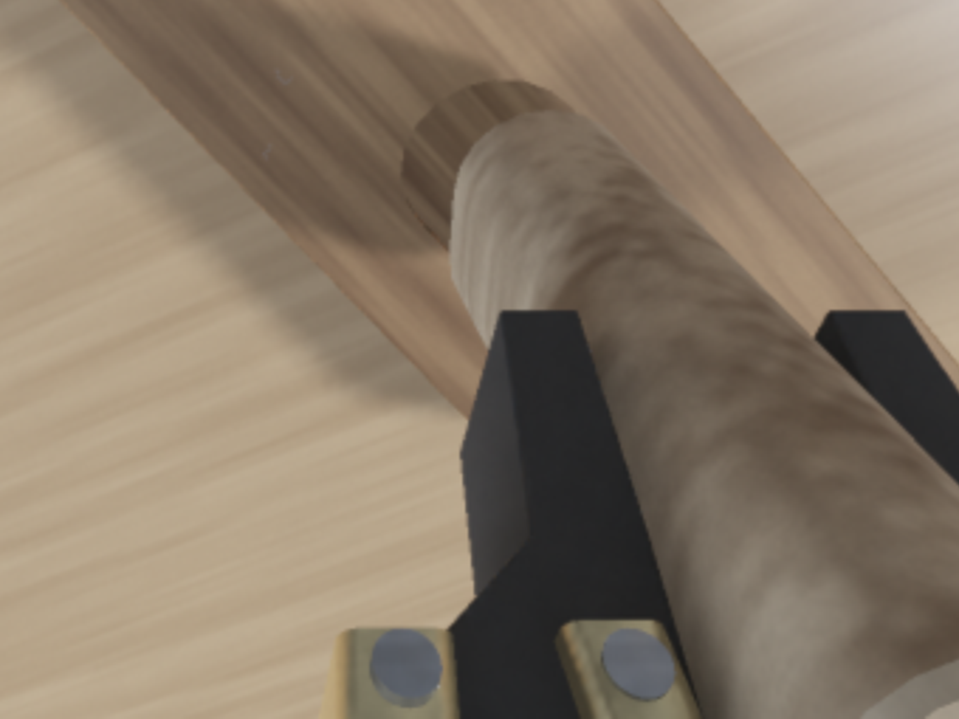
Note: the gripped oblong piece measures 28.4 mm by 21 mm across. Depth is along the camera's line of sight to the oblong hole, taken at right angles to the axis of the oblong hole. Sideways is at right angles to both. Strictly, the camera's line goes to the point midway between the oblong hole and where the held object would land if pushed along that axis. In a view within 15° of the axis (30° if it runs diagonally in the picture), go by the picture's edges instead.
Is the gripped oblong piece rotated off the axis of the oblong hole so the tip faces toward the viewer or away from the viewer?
away

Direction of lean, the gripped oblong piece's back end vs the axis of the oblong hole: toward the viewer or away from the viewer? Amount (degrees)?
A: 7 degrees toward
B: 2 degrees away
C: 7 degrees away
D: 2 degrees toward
D

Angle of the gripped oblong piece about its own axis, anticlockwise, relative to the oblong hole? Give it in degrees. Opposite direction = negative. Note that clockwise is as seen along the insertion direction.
-42

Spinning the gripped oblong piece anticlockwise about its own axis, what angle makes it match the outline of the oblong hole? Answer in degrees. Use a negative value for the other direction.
42

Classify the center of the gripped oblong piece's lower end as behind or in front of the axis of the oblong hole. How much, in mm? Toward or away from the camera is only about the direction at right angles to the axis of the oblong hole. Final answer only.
in front, 1 mm

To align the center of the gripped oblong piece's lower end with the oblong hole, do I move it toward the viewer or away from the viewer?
away

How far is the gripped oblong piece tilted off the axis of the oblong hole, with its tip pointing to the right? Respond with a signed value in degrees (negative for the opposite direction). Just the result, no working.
-3

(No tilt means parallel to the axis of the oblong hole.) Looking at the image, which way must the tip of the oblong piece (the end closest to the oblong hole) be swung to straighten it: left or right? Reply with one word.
right

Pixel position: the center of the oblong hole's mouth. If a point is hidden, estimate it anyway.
(514, 187)

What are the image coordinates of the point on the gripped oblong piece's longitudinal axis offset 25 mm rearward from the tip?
(611, 322)

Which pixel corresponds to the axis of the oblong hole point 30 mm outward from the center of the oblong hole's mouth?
(585, 313)

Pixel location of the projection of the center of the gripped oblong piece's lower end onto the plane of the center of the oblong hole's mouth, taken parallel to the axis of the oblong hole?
(513, 177)

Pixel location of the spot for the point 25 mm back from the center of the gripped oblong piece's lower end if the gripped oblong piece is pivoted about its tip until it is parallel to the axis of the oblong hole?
(604, 334)

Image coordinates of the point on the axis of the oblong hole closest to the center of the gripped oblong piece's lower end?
(538, 230)
